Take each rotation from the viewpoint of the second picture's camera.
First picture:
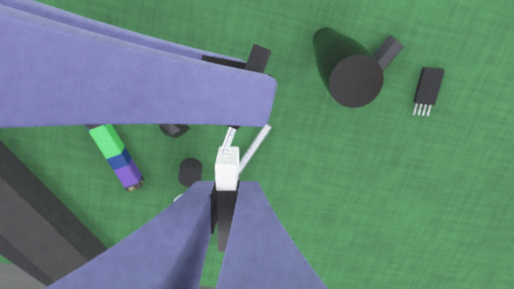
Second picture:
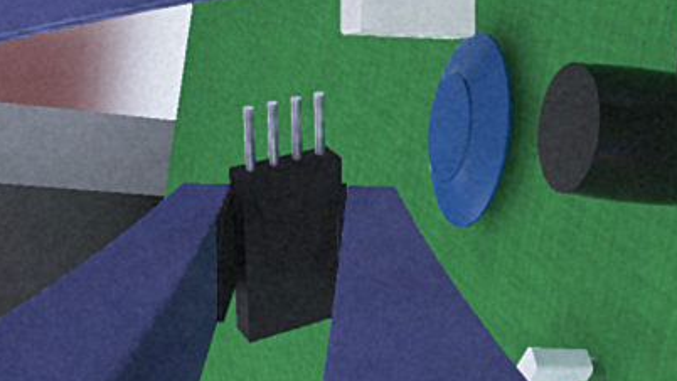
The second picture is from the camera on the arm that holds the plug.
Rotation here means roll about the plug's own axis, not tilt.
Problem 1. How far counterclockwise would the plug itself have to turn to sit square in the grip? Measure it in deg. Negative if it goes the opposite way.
-30
